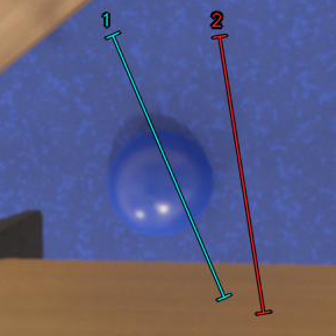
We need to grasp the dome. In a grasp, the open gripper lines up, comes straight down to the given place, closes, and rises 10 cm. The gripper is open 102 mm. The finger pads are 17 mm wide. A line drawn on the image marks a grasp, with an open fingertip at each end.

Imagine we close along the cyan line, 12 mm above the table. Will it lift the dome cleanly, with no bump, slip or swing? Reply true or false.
false
